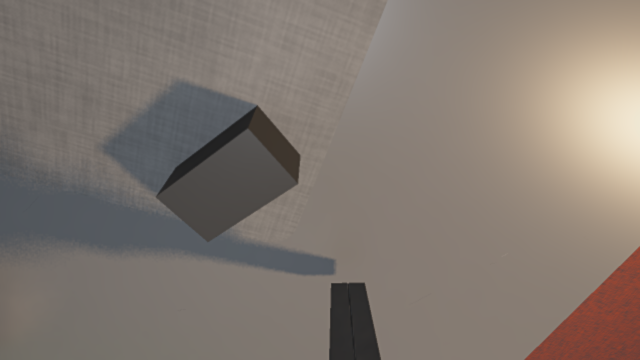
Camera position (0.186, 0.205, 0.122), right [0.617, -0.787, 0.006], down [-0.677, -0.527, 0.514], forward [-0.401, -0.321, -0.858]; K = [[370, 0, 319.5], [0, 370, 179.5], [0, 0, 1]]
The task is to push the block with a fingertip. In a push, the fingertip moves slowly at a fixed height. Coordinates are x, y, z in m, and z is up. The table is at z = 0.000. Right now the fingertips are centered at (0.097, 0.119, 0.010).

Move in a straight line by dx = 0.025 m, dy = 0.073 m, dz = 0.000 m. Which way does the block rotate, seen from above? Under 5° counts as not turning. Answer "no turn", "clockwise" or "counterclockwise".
counterclockwise
